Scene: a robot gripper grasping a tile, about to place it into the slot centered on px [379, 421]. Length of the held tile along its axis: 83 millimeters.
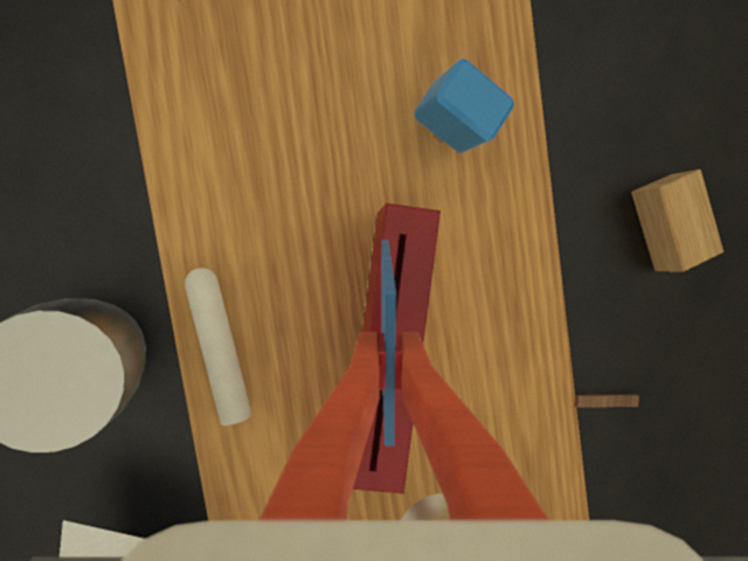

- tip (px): (384, 293)
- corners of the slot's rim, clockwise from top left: (382, 369), (389, 370), (376, 472), (369, 471)
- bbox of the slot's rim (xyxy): [369, 369, 389, 472]
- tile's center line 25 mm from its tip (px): (385, 311)
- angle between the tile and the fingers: 0°
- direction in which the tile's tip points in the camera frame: [0.00, -0.26, 0.97]
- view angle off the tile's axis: 17°
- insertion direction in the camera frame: [-0.08, -0.03, 1.00]
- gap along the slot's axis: 17 mm
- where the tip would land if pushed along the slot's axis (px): (381, 292)
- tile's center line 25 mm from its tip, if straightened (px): (390, 297)

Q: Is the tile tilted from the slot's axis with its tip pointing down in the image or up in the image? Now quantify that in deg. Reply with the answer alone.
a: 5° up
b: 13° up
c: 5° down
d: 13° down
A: b

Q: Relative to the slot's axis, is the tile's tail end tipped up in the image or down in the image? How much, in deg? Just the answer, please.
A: 13° down

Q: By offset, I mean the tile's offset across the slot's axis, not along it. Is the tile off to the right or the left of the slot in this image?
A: The right

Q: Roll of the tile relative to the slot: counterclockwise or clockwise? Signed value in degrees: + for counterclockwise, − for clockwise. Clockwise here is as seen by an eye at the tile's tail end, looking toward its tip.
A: 8

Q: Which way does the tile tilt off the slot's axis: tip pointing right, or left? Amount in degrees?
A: 4° right

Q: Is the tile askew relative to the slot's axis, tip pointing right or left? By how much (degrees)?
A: 4° right

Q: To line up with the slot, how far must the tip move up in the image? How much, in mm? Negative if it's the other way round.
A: -63

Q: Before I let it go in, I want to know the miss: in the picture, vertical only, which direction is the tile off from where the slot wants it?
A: Up
